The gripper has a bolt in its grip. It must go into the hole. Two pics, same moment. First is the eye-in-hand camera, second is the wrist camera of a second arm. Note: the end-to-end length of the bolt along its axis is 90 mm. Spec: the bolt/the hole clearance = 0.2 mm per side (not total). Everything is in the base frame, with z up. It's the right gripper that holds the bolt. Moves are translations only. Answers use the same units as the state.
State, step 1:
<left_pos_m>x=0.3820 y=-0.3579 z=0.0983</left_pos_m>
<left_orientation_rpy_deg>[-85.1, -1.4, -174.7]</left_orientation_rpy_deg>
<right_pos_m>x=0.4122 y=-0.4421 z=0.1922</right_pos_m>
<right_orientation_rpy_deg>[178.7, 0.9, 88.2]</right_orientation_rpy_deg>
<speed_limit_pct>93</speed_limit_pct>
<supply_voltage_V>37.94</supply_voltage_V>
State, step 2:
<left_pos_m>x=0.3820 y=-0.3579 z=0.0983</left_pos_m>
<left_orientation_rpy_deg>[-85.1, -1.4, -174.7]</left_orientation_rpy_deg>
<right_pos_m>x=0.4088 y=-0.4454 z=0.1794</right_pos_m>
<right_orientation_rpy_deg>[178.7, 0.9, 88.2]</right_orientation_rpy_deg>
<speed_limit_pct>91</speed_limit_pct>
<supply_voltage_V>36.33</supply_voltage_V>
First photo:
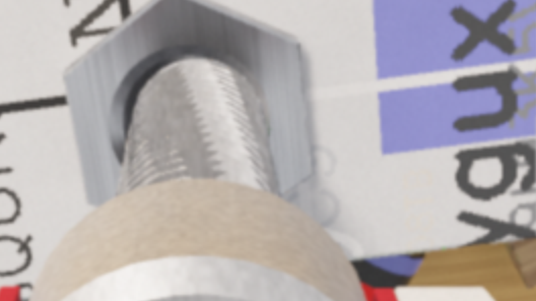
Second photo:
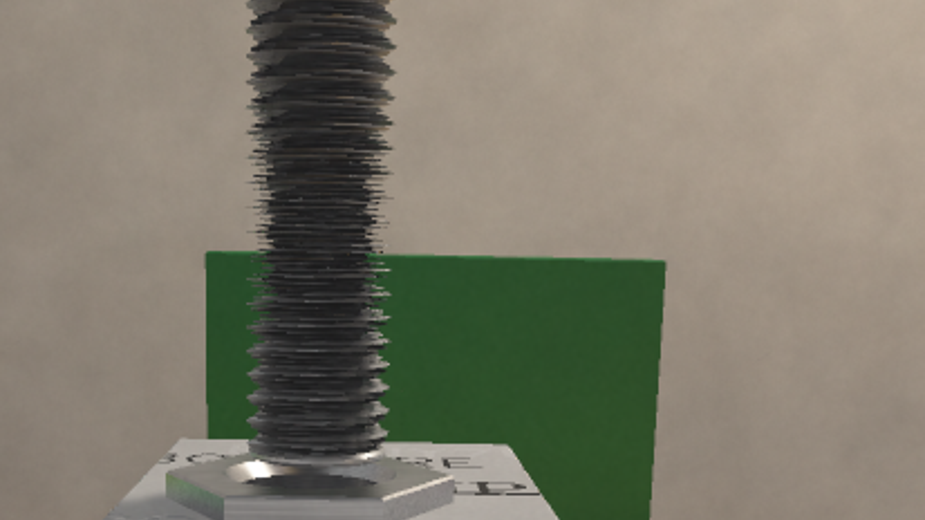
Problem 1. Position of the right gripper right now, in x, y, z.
x=0.4088 y=-0.4454 z=0.1794
